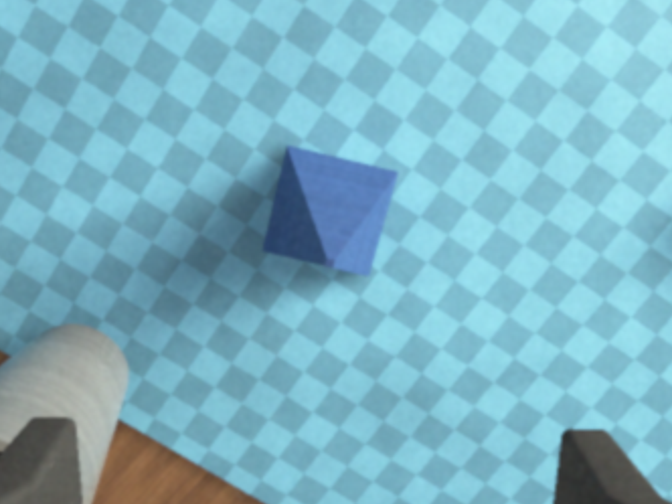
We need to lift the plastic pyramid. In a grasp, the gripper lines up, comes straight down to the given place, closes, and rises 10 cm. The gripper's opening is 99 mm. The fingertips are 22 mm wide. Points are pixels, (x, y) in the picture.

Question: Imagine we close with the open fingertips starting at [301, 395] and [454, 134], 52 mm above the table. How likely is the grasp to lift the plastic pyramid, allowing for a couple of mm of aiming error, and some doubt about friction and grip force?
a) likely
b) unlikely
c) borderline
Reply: b
